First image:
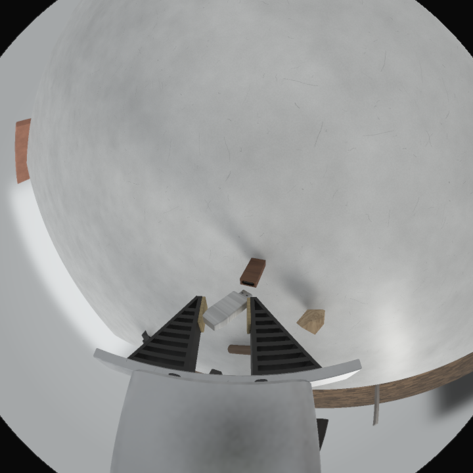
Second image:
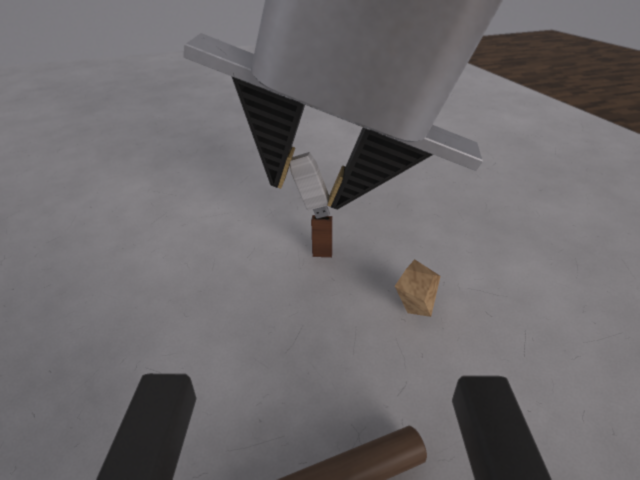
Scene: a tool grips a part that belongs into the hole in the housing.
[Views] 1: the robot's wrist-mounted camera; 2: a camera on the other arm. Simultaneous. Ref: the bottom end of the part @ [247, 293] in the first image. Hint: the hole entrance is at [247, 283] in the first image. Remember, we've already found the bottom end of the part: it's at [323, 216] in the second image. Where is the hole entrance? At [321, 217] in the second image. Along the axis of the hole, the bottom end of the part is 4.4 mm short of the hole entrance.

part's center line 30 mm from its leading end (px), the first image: [214, 318]
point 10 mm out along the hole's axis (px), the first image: [242, 293]
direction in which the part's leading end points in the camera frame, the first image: [0.66, -0.30, 0.69]
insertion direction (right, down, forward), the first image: [0.36, -0.44, 0.82]
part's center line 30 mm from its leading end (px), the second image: [303, 166]
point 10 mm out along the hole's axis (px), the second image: [321, 202]
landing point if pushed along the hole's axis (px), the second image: [323, 222]
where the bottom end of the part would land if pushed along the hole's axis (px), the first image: [249, 288]
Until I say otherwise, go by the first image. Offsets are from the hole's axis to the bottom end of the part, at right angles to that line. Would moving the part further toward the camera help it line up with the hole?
Yes
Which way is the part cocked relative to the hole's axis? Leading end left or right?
right
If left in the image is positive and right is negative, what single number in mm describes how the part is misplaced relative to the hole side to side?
-3 mm
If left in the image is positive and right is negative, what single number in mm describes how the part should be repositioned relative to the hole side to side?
+3 mm
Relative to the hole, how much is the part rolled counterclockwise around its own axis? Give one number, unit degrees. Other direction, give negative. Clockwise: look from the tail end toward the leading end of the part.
-2.5
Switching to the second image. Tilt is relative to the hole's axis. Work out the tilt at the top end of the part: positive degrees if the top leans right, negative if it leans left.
-19.1°
